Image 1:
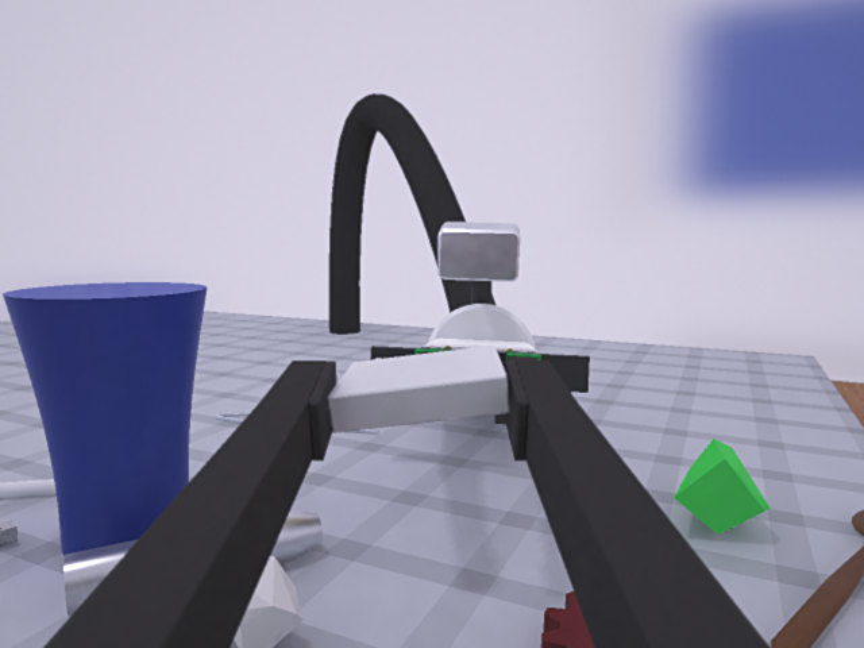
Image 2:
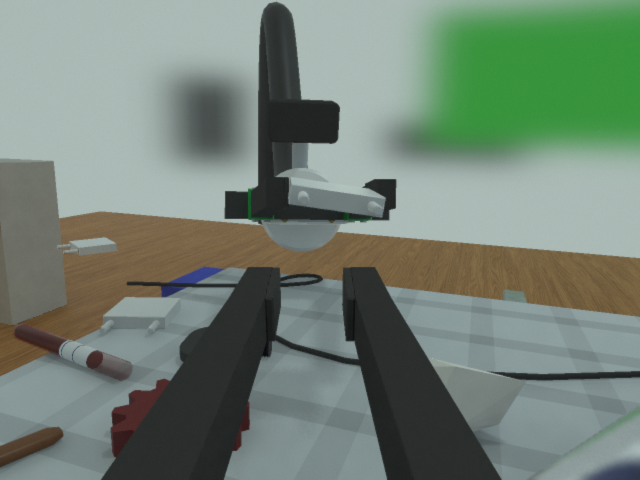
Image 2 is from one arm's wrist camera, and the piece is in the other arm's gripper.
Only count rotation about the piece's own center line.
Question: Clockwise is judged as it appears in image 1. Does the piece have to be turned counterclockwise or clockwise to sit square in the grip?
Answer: Clockwise

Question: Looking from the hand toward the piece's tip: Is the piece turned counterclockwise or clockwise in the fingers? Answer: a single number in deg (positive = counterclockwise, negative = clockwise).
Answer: 7

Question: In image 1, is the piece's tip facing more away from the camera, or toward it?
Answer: Away
